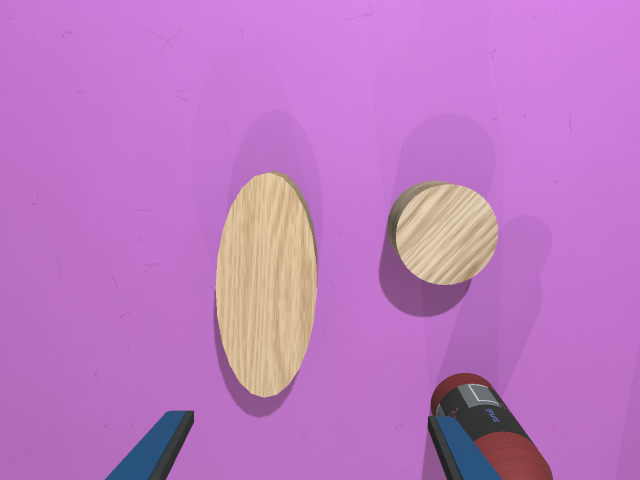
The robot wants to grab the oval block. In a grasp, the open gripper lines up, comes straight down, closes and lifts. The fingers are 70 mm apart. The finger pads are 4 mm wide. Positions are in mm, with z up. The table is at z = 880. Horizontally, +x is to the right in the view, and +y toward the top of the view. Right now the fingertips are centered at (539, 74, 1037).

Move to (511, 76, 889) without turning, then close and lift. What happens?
It's held firmly, and lifts cleanly.

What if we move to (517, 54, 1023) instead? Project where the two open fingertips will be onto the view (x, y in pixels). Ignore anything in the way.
(141, 445) and (349, 450)

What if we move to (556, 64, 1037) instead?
(251, 446) and (482, 451)
